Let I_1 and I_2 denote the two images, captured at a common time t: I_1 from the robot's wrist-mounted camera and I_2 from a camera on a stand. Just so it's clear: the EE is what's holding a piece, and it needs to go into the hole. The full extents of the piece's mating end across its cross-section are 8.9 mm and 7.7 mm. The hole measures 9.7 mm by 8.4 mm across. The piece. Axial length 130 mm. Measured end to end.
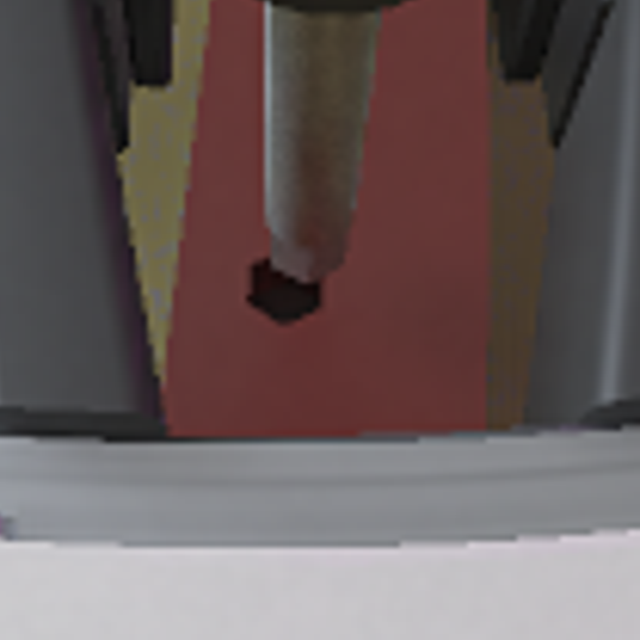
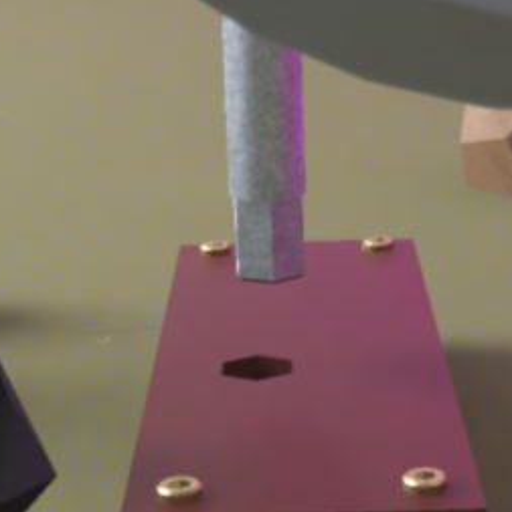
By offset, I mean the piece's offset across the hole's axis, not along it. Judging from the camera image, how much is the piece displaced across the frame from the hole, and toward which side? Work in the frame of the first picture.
2.0 mm toward the right

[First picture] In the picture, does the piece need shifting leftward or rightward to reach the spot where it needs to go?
It needs shifting leftward.

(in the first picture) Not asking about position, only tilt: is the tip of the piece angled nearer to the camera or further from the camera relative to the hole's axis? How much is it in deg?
0°

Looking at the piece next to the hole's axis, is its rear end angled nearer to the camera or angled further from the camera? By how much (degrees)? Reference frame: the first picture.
0°

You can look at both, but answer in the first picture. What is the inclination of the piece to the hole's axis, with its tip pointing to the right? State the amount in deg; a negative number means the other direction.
0

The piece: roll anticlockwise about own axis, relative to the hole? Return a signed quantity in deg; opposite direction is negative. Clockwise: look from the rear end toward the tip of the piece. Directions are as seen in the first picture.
5

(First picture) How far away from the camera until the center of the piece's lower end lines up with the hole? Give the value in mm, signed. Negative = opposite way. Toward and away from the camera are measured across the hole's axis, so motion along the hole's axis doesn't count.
0.0
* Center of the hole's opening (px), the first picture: (286, 286)
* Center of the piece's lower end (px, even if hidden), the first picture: (306, 248)
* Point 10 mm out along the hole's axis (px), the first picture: (287, 252)
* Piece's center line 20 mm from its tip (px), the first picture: (313, 164)
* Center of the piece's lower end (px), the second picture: (270, 275)
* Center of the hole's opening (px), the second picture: (257, 367)
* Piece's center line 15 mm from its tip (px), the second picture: (266, 150)
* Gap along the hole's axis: 11.5 mm
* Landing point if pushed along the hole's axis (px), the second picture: (273, 367)
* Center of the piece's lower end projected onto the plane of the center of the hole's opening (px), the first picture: (303, 287)

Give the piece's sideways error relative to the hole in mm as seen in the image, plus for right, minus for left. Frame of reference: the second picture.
+2.0 mm
